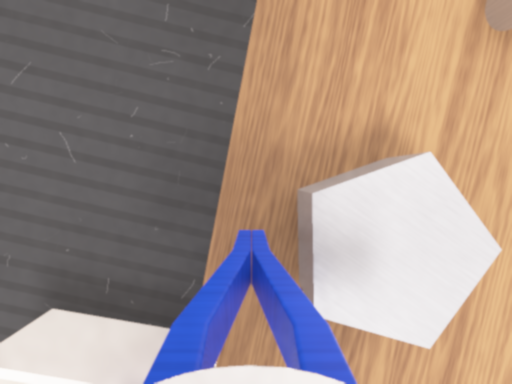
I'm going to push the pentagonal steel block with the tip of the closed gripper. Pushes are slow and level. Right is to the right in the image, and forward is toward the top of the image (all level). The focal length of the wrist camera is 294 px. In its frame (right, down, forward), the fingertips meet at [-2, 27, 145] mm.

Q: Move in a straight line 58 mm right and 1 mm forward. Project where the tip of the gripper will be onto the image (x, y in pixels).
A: [368, 244]

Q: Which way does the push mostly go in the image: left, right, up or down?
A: right

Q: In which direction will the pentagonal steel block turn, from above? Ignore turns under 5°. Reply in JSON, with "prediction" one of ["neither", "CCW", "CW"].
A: {"prediction": "neither"}
